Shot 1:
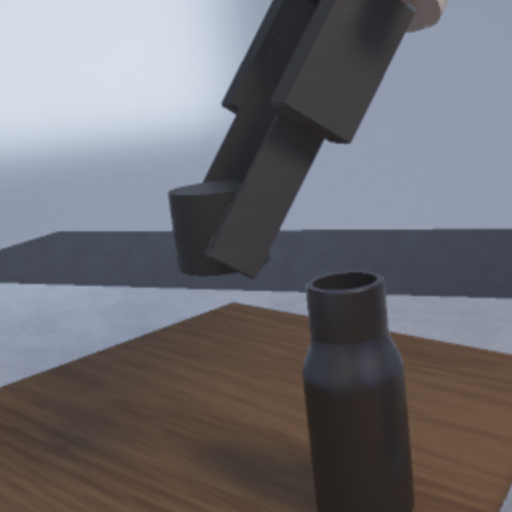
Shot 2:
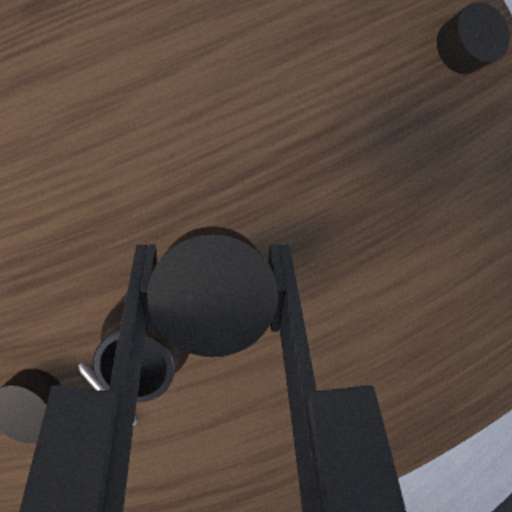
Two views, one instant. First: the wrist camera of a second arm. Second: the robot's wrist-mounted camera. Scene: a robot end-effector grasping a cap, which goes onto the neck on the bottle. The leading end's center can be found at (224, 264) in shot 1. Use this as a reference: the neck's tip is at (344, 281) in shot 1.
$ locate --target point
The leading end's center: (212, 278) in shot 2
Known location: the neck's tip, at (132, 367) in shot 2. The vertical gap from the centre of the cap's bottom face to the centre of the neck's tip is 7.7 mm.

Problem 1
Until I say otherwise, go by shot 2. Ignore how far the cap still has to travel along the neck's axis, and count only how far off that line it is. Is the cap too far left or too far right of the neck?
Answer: right
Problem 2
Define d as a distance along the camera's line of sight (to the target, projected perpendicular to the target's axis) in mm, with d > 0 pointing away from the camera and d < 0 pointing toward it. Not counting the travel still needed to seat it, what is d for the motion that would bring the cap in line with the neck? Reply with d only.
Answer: 39.6
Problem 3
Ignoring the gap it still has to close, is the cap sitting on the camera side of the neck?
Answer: Yes
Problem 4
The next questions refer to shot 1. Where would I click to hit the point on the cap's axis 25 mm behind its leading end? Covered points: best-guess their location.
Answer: (216, 193)
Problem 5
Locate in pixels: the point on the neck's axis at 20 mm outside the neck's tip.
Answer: (339, 223)
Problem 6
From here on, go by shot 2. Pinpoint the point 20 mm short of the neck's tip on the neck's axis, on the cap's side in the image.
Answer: (122, 390)
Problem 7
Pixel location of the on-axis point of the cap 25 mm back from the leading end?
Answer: (212, 295)
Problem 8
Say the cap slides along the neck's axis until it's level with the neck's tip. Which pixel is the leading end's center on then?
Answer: (212, 273)
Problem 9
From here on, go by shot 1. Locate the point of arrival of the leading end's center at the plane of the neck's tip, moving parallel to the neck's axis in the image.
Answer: (227, 285)
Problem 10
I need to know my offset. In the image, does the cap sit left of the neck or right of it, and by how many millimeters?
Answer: Left of it, 40.6 mm
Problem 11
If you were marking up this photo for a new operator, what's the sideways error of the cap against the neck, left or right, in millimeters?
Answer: Left, 40.6 mm
